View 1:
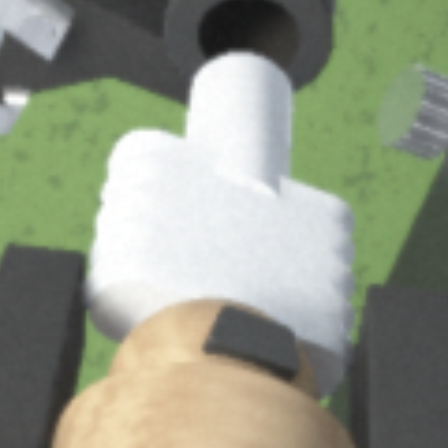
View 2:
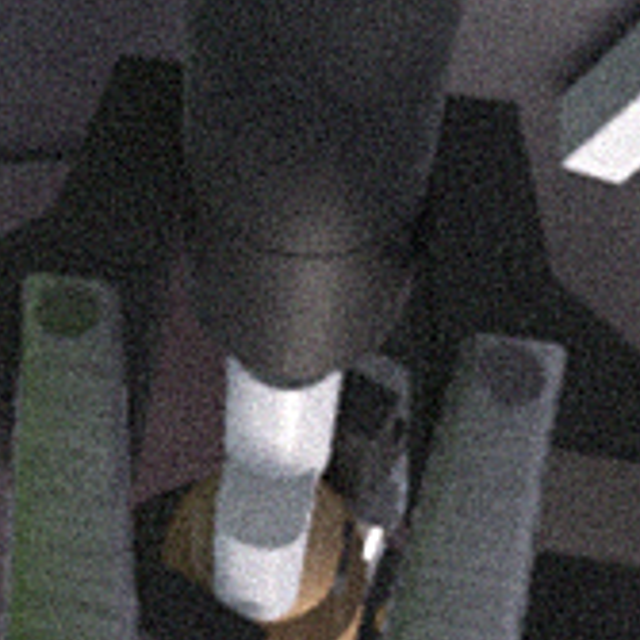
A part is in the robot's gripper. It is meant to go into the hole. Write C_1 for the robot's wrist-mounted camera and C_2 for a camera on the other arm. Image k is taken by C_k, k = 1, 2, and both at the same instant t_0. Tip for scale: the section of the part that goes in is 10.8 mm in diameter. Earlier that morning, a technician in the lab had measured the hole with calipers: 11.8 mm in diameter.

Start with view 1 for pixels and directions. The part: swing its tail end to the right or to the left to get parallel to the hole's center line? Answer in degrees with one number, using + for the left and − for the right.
0
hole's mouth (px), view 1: [248, 37]
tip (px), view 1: [242, 92]
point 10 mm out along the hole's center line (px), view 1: [243, 90]
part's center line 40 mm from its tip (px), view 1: [213, 376]
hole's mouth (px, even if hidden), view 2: [293, 279]
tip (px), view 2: [287, 340]
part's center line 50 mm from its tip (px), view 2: [264, 561]
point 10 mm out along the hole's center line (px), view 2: [287, 338]
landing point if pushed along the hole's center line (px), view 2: [293, 279]
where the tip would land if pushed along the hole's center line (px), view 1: [248, 37]
